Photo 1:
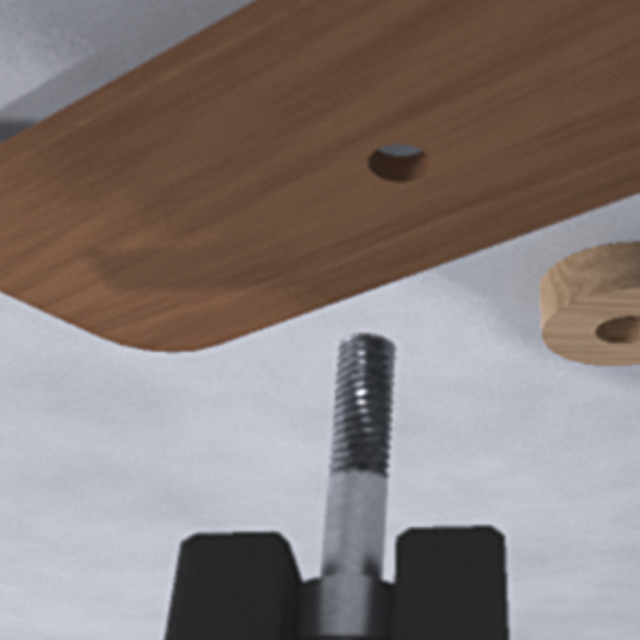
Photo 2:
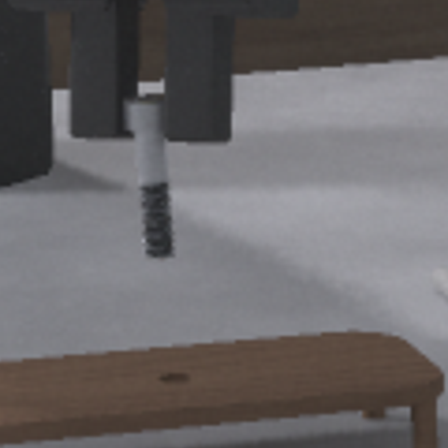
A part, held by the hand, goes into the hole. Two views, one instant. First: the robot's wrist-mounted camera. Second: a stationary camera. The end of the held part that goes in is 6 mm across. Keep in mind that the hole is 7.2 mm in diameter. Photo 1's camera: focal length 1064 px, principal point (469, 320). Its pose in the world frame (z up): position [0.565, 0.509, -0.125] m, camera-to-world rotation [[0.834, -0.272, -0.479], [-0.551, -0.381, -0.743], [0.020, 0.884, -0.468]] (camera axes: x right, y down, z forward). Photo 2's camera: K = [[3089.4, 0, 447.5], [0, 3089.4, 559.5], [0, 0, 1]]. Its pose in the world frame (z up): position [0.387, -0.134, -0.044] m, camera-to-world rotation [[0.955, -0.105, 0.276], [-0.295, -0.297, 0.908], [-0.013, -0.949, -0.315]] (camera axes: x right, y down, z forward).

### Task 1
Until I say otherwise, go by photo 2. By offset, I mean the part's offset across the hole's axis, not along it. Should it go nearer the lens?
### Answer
Yes
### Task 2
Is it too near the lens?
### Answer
No
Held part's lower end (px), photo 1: (367, 345)
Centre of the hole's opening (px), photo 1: (399, 163)
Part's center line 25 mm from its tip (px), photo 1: (350, 591)
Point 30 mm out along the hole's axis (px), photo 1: (396, 408)
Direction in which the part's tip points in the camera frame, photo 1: [0.02, -0.88, 0.47]
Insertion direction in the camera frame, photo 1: [-0.02, -0.88, 0.47]
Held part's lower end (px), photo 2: (159, 256)
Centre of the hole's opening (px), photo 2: (176, 378)
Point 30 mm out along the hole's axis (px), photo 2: (170, 224)
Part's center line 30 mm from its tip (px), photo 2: (147, 99)
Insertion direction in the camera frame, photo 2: [0.01, 0.95, 0.31]
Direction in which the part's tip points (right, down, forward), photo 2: [0.05, 0.95, 0.31]
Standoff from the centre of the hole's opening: 23.5 mm
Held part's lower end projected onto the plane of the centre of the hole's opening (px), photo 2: (165, 375)
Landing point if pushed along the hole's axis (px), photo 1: (372, 157)
